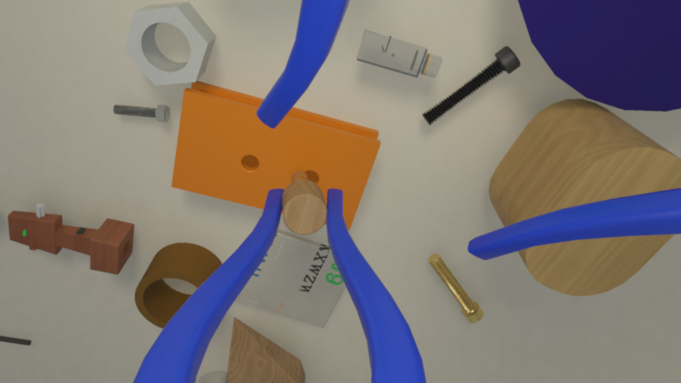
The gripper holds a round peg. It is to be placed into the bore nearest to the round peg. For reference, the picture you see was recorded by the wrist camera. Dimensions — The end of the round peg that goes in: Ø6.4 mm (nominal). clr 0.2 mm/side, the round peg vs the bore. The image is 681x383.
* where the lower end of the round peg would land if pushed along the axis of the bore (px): (299, 176)
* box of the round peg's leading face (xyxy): [291, 170, 307, 185]
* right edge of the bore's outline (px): (318, 180)
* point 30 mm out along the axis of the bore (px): (305, 219)
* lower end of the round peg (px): (299, 178)
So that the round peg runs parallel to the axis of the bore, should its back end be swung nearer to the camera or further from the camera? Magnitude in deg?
8.1° further
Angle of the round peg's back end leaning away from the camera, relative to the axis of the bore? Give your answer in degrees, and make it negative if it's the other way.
-8.1
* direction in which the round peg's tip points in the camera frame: [-0.13, -0.38, 0.92]
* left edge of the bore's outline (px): (301, 177)
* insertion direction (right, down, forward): [0.00, -0.49, 0.87]
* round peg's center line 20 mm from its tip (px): (302, 197)
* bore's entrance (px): (310, 178)
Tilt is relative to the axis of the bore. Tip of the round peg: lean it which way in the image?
Right
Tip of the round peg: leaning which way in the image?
Left
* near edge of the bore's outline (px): (311, 171)
